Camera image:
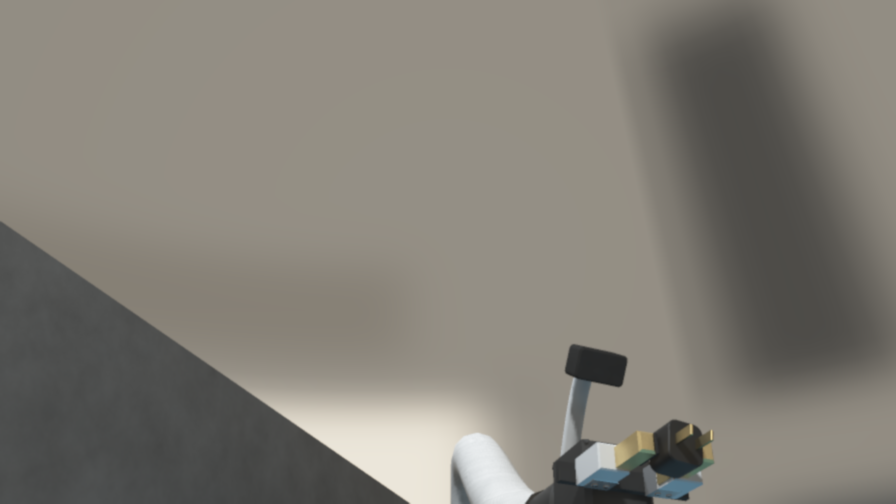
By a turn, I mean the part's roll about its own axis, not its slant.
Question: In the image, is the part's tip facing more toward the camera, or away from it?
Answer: toward

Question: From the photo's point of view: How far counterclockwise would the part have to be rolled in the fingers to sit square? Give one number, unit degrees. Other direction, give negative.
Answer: 7

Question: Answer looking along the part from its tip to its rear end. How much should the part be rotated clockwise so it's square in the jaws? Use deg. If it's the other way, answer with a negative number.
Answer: -7
